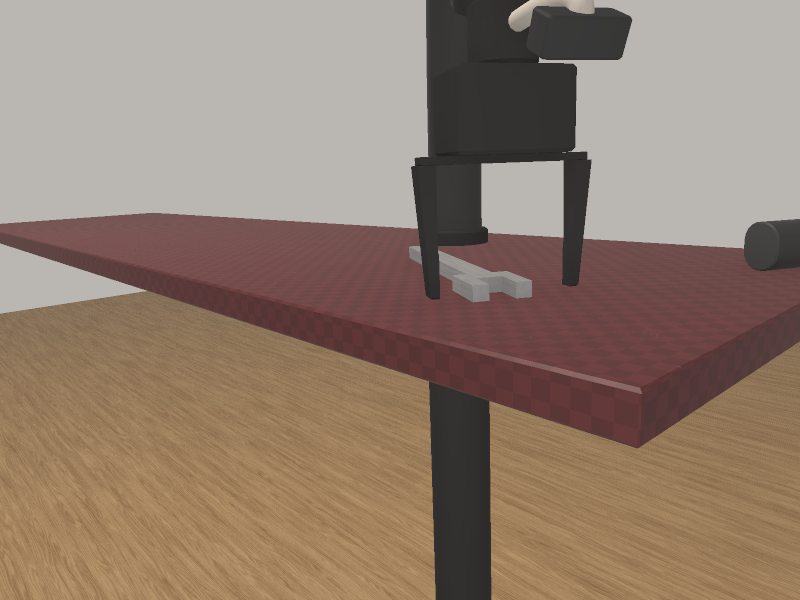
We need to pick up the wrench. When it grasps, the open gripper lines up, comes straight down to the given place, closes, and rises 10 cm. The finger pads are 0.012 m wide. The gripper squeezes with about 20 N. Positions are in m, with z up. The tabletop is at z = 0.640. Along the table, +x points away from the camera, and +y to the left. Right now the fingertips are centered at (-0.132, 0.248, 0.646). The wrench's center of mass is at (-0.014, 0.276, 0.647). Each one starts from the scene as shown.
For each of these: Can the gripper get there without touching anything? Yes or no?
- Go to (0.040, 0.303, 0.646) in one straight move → Yes
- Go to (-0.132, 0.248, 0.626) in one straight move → No
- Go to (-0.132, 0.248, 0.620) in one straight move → No
